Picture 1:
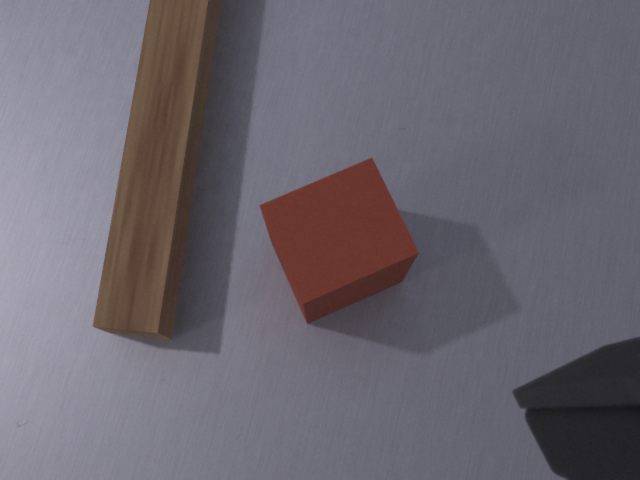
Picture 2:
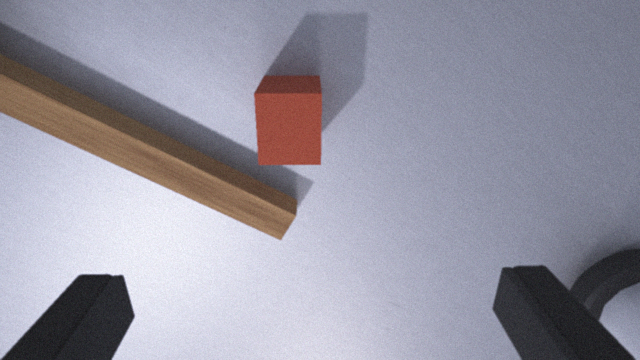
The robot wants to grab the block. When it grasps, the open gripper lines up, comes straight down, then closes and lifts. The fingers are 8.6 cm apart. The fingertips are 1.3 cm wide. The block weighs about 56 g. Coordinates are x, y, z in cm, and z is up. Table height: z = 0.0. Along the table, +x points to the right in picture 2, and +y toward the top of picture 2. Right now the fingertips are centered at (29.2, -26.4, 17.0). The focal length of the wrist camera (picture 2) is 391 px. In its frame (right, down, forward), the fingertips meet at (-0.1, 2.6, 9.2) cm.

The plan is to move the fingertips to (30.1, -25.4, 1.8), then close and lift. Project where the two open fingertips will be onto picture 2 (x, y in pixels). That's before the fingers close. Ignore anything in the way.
(252, 98) and (402, 96)

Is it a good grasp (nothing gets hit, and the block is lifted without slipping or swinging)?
Yes
